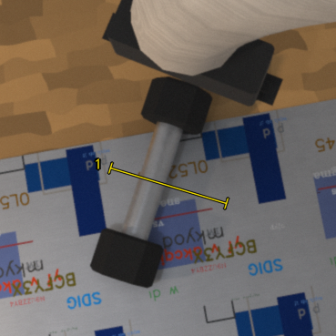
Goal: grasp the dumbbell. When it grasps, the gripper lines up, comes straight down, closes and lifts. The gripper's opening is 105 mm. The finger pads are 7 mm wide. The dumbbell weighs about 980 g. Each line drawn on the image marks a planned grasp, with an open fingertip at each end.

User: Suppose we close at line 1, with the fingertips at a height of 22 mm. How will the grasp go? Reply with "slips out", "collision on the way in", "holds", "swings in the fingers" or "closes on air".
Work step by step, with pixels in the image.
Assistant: Open fingertips: (110, 168) and (226, 203)
Way in: clear.
The fingers overlap it by 14 mm from their tips.
Width at the pads: 23 mm
Once gripped, the pads press on it head-on.
Weight: about 980 g
Center of mass: (152, 180), 1 mm horizontally from the middle of where it's gripped
The pads can hold that.
Answer: holds
